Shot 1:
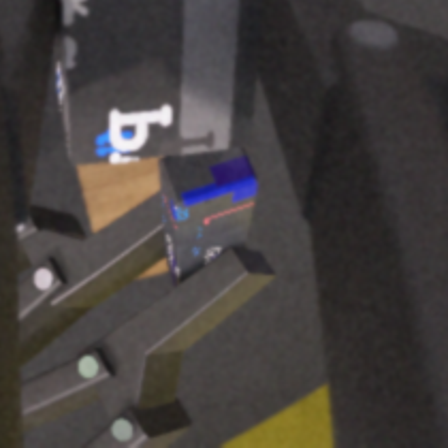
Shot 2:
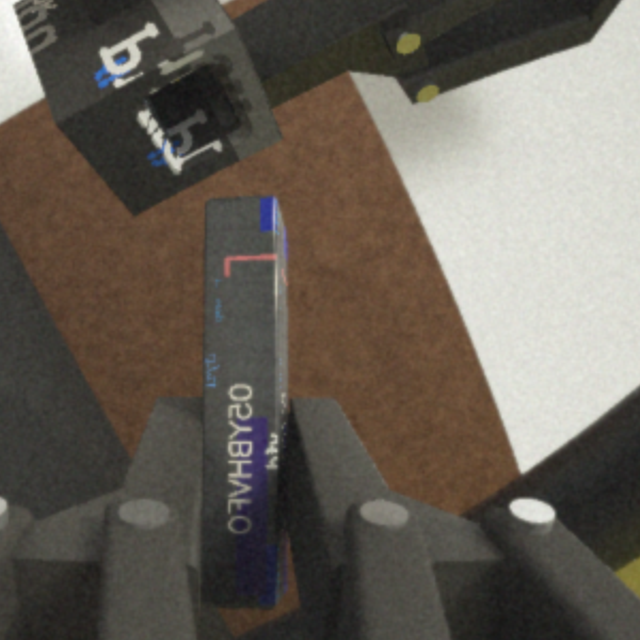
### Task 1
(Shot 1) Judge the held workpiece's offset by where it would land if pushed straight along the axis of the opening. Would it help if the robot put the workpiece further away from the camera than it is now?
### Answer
No

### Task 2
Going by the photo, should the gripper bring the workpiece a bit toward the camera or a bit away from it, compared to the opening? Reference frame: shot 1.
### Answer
A bit toward the camera, 2.8 mm.

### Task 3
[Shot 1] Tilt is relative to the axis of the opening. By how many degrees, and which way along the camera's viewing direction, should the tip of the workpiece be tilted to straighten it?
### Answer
26.3° away from the camera

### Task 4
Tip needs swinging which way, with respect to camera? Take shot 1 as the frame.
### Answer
Away from the camera.

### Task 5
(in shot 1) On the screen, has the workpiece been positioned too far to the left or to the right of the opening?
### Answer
It has been positioned too far to the right.

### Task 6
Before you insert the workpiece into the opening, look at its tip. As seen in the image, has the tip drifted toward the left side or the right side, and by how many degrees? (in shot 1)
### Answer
The left side, 2.0 degrees

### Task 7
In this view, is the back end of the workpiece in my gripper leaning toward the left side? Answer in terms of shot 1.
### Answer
No

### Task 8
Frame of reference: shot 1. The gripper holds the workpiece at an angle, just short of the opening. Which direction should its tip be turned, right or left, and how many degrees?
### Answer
Right, 2.0 degrees
